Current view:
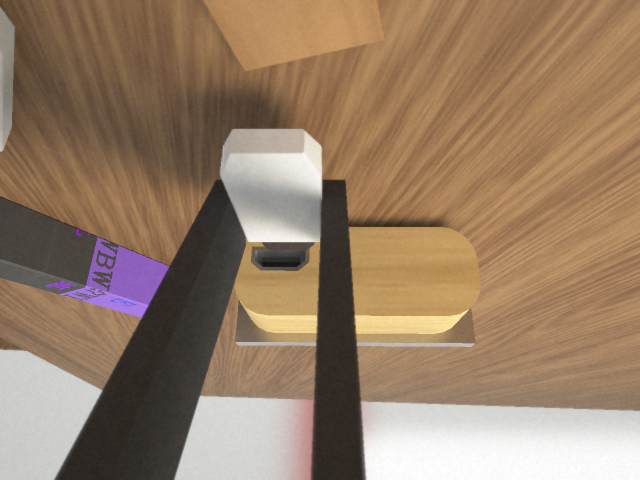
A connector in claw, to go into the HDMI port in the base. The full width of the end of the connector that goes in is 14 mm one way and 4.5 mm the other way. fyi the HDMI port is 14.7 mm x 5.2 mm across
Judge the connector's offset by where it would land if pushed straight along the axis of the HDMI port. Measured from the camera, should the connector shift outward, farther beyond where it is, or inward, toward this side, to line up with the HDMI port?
Outward
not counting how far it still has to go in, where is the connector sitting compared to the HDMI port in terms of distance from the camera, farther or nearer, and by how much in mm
nearer, 1.0 mm
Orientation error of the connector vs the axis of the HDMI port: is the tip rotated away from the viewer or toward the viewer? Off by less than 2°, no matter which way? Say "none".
none
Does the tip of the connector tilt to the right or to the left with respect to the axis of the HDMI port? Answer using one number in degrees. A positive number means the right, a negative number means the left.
0
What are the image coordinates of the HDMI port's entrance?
(280, 258)
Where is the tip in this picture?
(288, 243)
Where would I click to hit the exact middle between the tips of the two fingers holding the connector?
(283, 212)
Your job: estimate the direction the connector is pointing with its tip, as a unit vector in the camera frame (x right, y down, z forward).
[0.02, 0.40, 0.92]
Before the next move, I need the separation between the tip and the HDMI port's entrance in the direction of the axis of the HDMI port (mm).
11.1 mm
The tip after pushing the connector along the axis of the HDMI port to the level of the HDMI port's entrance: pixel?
(291, 258)
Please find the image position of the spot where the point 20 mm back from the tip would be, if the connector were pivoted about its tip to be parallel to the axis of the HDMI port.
(280, 207)
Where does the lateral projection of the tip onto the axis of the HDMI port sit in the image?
(275, 243)
